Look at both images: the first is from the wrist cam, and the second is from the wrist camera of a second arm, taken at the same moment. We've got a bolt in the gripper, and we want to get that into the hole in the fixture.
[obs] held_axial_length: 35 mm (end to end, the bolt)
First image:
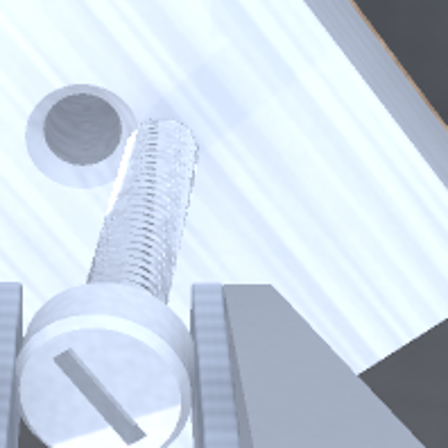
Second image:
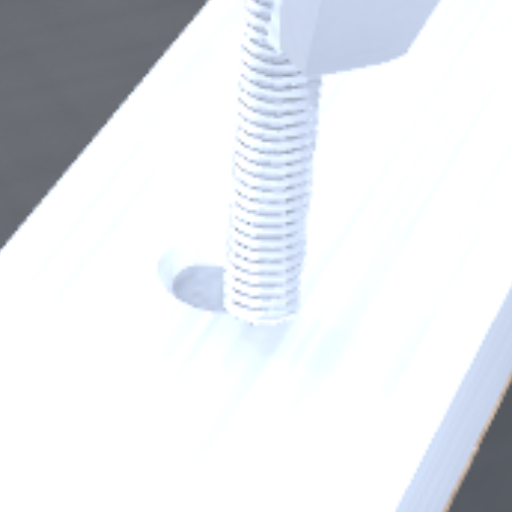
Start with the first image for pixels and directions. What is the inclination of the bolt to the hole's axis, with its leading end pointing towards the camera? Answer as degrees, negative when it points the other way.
1

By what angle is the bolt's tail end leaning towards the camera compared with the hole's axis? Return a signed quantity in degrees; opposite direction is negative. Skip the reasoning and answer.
-1

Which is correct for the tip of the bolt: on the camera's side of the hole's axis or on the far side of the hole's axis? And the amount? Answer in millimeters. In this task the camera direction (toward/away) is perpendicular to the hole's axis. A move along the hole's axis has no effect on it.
0.3 mm to the far side

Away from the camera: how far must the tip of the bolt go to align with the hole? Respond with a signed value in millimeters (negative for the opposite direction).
-0.3

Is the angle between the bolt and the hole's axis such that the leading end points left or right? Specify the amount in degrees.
8° right

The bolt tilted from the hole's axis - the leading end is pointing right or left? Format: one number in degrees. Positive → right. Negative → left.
8
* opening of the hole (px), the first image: (82, 137)
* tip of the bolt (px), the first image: (163, 149)
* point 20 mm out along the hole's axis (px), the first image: (77, 255)
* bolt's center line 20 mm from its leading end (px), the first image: (131, 275)
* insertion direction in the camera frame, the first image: [-0.02, -0.45, 0.89]
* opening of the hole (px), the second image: (215, 275)
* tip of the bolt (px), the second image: (261, 305)
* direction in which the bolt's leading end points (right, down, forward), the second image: [-0.03, 0.80, 0.60]
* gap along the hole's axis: 2.0 mm
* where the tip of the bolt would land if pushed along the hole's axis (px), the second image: (256, 325)
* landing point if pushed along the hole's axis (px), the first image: (162, 139)

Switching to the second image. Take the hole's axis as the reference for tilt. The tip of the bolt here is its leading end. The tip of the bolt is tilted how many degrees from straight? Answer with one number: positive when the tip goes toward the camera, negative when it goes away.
+5°

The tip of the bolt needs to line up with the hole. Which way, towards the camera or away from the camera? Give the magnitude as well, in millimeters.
5.3 mm away

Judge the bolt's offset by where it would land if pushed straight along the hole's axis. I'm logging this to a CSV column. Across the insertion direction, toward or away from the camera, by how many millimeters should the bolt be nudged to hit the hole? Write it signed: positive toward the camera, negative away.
-5.3
